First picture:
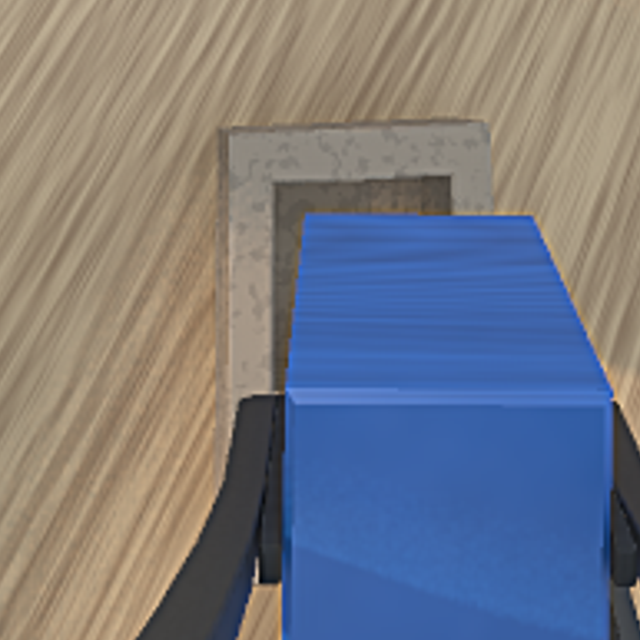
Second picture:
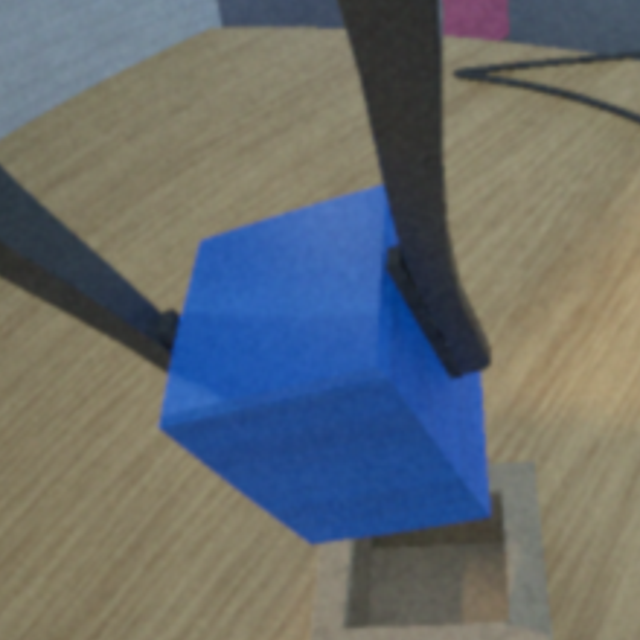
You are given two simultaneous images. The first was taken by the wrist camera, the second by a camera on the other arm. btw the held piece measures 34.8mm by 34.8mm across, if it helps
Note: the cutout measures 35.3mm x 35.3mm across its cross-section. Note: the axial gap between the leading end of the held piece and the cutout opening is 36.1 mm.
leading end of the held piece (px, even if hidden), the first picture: (416, 324)
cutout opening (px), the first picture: (367, 279)
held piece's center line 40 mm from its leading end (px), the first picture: (440, 504)
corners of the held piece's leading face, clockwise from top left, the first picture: (312, 217), (524, 219), (520, 431), (308, 430)
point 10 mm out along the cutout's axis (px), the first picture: (380, 290)
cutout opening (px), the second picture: (427, 555)
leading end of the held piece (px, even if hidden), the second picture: (398, 448)
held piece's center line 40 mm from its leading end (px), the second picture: (300, 328)
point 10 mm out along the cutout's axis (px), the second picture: (421, 530)
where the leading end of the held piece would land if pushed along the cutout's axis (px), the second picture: (422, 555)
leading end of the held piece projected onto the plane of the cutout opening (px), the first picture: (360, 278)

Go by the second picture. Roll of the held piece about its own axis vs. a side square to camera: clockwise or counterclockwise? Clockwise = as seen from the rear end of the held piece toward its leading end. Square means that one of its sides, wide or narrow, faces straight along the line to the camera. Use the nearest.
clockwise

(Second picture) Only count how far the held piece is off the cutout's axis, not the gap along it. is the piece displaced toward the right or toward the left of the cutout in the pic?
toward the left

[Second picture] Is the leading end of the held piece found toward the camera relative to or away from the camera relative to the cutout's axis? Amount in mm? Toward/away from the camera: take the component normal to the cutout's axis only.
0 mm

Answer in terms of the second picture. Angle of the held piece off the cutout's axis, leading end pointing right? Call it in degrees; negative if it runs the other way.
15.6

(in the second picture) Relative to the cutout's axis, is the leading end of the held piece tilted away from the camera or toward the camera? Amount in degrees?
away, 11.5°

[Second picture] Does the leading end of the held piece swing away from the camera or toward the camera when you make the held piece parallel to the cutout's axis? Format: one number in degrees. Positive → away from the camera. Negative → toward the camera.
-11.5

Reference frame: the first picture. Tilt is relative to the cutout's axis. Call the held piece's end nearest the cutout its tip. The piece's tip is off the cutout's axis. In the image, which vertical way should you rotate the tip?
Down

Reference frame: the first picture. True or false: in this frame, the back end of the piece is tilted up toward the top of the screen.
False
